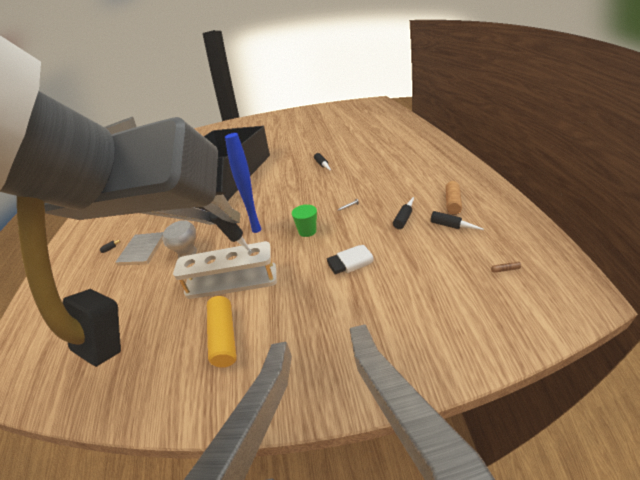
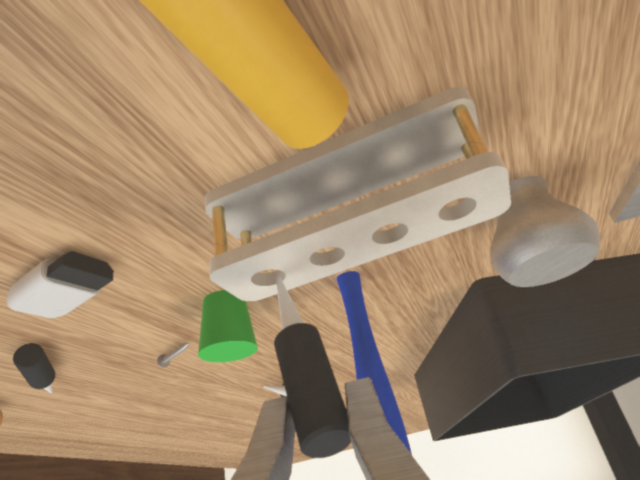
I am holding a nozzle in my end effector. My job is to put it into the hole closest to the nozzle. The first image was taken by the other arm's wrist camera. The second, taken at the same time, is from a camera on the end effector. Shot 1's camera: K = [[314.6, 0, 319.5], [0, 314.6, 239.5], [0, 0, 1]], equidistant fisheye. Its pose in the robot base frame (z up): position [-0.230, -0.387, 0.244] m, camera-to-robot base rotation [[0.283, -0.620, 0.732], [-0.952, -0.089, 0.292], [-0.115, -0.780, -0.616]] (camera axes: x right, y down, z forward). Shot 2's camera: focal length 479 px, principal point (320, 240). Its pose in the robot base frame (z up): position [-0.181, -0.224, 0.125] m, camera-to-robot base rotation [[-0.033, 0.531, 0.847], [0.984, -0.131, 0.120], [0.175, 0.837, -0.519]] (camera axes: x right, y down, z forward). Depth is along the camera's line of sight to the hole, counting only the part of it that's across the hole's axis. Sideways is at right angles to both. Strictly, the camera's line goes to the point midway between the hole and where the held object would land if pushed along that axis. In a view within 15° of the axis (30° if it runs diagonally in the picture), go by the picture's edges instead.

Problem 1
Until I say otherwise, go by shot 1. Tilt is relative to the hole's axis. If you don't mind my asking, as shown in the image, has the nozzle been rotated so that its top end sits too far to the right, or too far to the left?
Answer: Its top end sits 16° too far to the left.
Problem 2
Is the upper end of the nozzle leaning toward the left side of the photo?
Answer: Yes
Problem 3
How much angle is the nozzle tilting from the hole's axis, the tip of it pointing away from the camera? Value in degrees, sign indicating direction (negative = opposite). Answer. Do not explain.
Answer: 12
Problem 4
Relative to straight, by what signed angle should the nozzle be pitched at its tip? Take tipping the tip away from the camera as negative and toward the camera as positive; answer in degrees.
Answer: +12°
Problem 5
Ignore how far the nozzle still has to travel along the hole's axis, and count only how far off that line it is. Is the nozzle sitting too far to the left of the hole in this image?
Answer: Yes
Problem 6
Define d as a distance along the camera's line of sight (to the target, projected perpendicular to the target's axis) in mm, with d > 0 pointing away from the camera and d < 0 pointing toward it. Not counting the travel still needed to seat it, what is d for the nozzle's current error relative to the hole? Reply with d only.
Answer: 2.0
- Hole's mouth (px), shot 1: (253, 251)
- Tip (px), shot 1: (250, 251)
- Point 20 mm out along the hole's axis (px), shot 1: (249, 237)
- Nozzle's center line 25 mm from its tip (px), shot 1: (239, 239)
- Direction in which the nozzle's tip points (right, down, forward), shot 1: [0.29, 0.53, 0.79]
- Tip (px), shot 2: (278, 277)
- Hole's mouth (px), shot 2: (268, 277)
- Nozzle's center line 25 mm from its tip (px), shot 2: (292, 323)
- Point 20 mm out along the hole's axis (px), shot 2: (274, 325)
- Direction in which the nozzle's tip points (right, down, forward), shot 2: [-0.27, -0.60, 0.76]
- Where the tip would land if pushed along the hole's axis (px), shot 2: (277, 276)
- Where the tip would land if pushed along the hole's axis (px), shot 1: (250, 251)
